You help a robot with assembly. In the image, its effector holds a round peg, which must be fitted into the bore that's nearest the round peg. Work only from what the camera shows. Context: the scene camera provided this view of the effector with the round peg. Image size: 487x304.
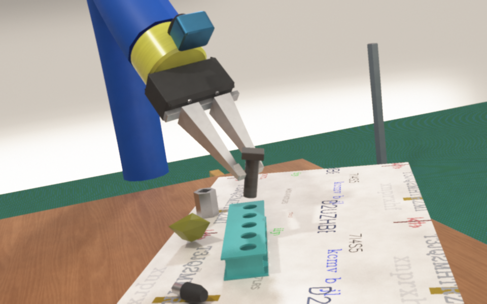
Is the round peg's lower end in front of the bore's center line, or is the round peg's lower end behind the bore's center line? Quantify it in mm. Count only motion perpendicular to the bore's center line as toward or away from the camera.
Unclear from this view: probably between 7.0 mm in front and 6.0 mm behind. I'd look again from closer, or from another side.

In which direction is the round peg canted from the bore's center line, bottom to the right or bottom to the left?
left

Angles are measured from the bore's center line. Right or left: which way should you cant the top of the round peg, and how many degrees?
Left, 11 degrees

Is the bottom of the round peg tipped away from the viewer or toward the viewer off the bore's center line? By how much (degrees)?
3° away

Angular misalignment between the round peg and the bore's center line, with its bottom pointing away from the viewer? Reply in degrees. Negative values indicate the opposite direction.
3
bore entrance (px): (249, 224)
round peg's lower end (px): (249, 196)
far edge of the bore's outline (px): (248, 222)
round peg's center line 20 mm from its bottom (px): (251, 177)
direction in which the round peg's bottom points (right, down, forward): [-0.06, 0.96, 0.26]
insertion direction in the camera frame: [0.13, 0.97, 0.22]
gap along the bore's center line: 29.0 mm
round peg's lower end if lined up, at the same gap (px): (245, 197)
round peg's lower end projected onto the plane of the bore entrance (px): (253, 223)
